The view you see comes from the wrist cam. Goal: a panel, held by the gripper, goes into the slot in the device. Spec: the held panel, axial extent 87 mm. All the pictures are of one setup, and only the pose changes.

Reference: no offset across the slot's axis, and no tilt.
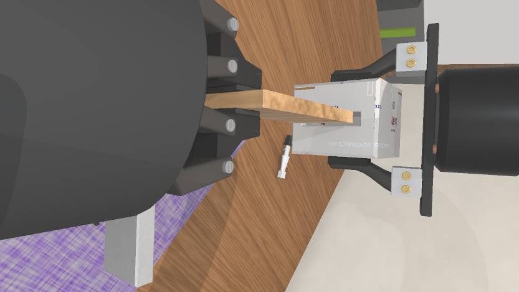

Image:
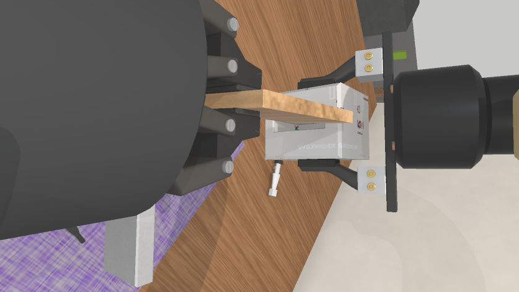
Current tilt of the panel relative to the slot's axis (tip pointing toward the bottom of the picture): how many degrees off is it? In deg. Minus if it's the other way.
-2

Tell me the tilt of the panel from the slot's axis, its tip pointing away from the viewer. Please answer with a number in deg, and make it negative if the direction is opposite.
1

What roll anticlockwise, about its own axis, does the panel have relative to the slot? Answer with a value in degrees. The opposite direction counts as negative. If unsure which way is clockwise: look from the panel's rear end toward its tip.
-4

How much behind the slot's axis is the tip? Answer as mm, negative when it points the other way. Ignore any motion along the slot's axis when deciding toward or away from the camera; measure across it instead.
-21.4

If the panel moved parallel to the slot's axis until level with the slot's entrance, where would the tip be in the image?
[327, 119]

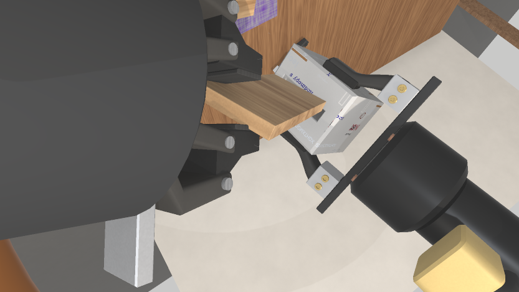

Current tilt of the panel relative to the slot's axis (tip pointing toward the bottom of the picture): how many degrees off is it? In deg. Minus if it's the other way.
-8

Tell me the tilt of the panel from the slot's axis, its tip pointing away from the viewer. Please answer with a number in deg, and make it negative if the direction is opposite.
16

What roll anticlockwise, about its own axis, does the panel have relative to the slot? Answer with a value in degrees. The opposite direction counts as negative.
9

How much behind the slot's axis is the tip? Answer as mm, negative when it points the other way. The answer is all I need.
-1.9

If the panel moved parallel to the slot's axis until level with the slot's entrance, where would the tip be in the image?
[303, 93]

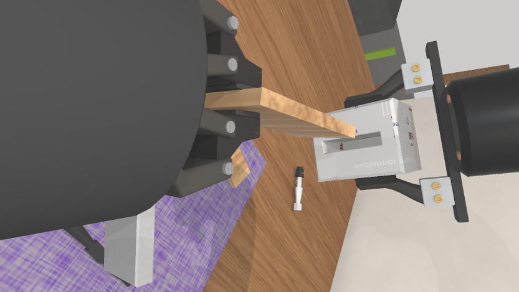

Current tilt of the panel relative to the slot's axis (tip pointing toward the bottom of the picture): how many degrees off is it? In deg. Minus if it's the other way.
6

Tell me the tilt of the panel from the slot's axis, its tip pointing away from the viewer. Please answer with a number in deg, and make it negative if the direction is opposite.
-2

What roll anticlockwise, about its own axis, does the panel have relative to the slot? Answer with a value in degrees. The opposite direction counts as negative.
-11

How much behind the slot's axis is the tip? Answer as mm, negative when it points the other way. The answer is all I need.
5.8

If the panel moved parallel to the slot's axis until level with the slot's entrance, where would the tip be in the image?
[342, 134]

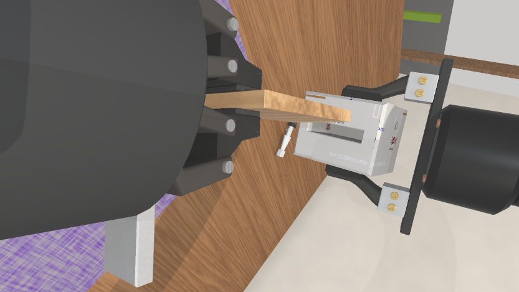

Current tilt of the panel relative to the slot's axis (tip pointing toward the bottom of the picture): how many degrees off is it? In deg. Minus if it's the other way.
0

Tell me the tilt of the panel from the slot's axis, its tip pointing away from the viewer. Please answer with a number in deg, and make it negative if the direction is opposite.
1

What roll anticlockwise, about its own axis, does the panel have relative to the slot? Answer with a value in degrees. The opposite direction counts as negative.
11

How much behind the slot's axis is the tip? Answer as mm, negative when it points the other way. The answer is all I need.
-0.3

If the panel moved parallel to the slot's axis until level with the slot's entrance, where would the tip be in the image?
[336, 119]

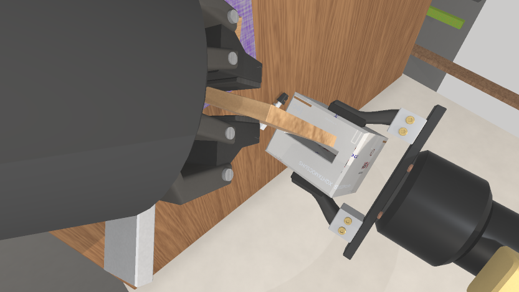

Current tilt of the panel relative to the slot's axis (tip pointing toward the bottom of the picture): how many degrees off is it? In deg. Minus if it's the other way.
4

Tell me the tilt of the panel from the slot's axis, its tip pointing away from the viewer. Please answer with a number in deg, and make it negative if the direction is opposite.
4

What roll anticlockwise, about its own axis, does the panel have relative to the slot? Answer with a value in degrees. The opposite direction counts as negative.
13

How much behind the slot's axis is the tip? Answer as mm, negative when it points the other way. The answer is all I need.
-1.8

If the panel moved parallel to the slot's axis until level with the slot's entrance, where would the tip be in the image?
[313, 134]

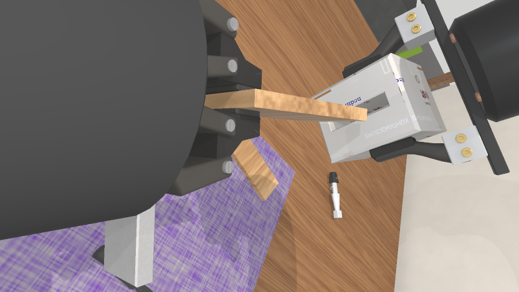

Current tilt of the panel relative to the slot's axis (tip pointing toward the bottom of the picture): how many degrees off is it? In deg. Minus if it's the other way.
2

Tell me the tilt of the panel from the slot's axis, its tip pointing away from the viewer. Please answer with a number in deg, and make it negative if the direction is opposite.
-1

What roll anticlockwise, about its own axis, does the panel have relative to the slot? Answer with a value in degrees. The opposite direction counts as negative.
-21

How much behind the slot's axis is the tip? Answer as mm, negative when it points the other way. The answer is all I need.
5.7

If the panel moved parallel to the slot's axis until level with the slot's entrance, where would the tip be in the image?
[347, 116]

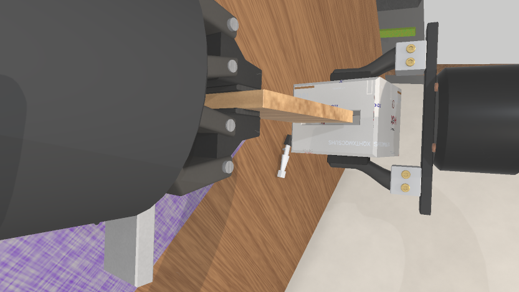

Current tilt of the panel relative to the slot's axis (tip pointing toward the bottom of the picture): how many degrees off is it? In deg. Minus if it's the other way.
0

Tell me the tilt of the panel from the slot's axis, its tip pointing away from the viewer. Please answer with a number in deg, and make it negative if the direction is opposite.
0

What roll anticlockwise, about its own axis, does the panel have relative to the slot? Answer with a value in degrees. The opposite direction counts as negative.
0

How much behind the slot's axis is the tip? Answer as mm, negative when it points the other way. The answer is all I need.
-0.5

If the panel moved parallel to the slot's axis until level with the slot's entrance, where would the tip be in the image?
[329, 118]
